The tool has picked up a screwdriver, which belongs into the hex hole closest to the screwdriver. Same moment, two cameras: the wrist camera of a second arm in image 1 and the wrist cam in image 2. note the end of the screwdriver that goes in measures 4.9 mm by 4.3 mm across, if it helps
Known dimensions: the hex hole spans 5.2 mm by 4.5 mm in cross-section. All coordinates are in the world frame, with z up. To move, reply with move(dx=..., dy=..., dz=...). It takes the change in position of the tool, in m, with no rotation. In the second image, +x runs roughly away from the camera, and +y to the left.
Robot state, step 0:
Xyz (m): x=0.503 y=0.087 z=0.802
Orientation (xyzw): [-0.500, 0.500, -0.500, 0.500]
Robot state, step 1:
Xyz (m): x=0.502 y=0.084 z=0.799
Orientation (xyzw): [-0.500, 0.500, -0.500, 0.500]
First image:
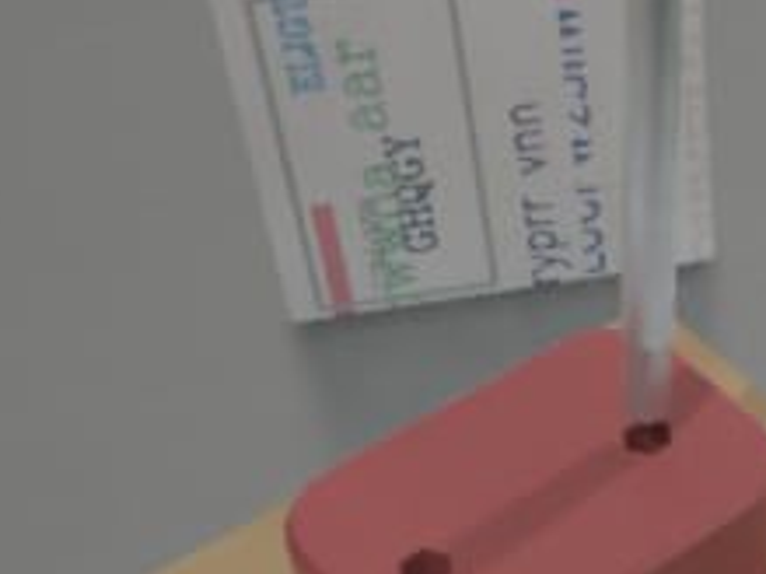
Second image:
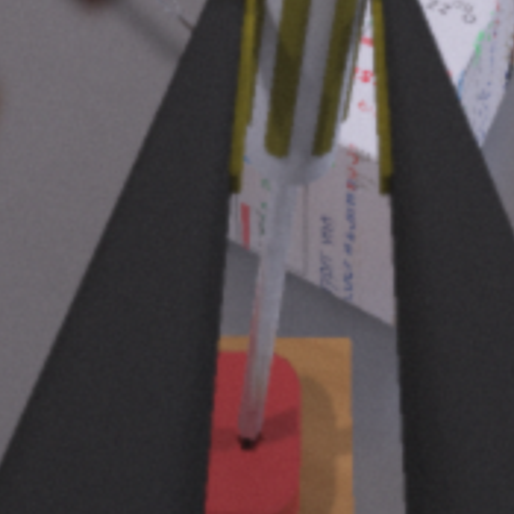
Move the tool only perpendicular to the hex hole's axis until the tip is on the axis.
move(dx=0.000, dy=0.000, dz=0.000)
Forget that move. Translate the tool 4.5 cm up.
move(dx=0.000, dy=0.000, dz=0.045)
